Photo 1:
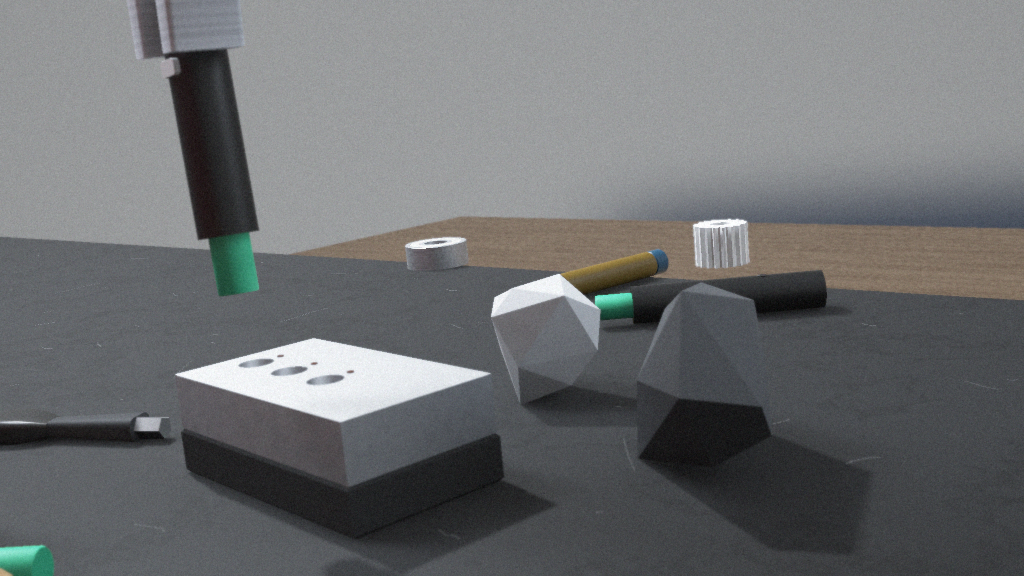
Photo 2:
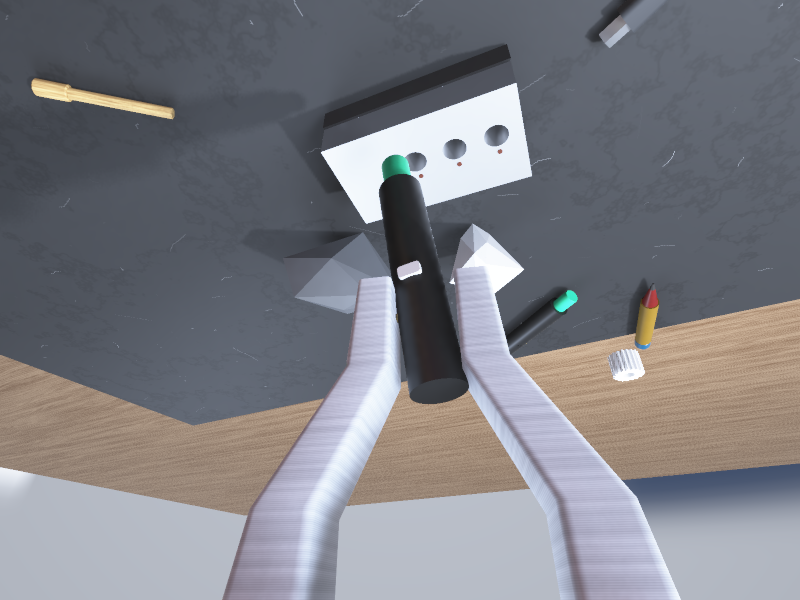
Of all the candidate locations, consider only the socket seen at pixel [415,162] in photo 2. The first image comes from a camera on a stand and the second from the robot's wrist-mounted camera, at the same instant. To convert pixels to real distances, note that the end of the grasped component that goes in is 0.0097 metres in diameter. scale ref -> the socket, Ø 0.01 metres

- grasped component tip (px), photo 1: (239, 293)
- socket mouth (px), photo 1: (325, 379)
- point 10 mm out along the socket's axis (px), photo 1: (320, 341)
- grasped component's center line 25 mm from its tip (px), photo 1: (220, 189)
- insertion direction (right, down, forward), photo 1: [0.09, 0.98, 0.18]
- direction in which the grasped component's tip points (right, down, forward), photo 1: [0.16, 0.98, 0.08]
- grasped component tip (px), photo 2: (394, 165)
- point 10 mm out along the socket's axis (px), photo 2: (415, 177)
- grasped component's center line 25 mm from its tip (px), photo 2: (404, 214)
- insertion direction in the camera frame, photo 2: [0.00, -0.83, 0.56]
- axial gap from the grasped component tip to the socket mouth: 27.0 mm
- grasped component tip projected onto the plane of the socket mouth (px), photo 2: (395, 120)
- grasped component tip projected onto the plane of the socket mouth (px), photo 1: (254, 401)

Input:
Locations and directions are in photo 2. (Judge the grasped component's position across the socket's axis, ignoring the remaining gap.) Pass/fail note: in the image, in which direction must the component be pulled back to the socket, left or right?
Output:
Right

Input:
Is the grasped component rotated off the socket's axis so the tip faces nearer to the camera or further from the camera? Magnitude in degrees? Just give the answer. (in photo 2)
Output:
1° further

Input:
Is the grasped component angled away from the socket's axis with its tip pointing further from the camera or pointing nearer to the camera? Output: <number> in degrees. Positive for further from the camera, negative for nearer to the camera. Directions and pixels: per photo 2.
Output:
+1

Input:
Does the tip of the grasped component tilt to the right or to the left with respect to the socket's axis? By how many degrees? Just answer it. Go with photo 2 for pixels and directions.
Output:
7° left

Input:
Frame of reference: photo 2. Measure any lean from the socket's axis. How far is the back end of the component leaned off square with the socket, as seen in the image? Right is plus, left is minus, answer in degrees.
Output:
7°

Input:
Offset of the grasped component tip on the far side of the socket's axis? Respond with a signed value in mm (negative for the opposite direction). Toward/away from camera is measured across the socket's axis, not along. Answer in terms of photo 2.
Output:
-19.7

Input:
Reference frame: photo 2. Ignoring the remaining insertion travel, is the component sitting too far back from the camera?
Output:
No.

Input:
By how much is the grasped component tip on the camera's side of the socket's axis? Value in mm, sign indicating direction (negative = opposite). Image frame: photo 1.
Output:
+11.2

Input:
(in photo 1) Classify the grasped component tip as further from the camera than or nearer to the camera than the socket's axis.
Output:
nearer
